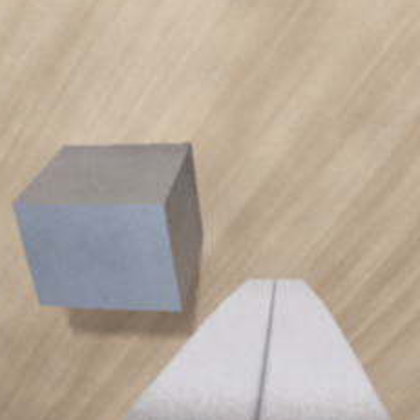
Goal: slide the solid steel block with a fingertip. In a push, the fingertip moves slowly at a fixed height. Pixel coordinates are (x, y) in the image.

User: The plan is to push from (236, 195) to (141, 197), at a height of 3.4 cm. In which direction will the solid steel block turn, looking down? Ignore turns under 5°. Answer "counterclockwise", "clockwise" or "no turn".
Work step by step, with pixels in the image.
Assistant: In the image, it goes mostly left.
The center of mass is at (116, 222). Projected to the push's height, it's at (107, 239).
The push's line passes above the center of mass.
Pushing left, above the center of mass, turns it counterclockwise.
Answer: counterclockwise
